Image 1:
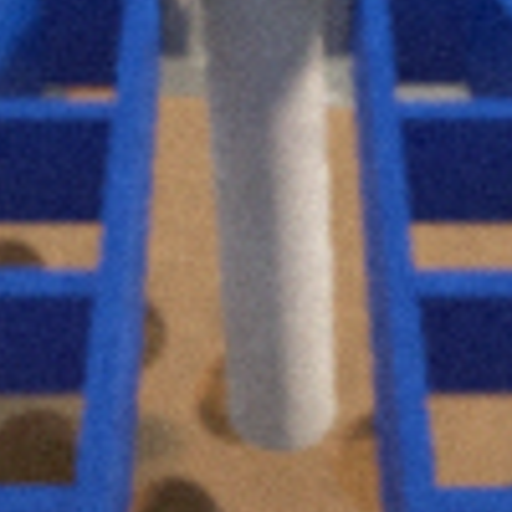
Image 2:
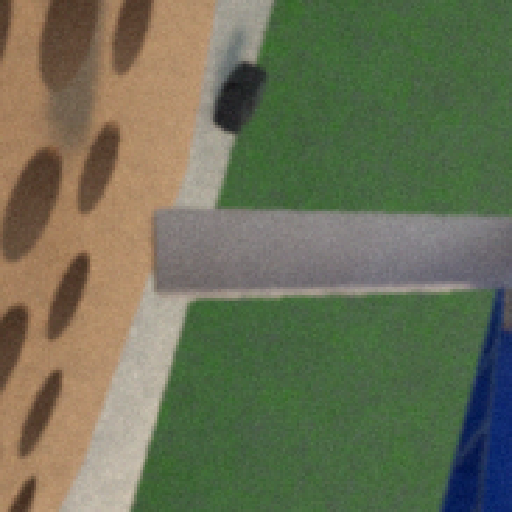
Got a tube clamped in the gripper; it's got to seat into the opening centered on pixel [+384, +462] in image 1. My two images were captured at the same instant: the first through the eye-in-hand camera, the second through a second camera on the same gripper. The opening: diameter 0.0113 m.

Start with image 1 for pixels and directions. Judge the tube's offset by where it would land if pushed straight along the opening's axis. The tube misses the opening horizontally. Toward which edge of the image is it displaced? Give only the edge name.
left

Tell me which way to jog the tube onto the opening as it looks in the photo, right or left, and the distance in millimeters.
Right, 10.8 millimeters

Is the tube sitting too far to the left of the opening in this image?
Yes

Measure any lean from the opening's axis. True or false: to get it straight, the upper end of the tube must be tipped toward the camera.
True

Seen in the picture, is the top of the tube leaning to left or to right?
left

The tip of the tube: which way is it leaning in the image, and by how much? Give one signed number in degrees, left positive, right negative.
-5°

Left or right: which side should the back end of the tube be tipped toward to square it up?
Right
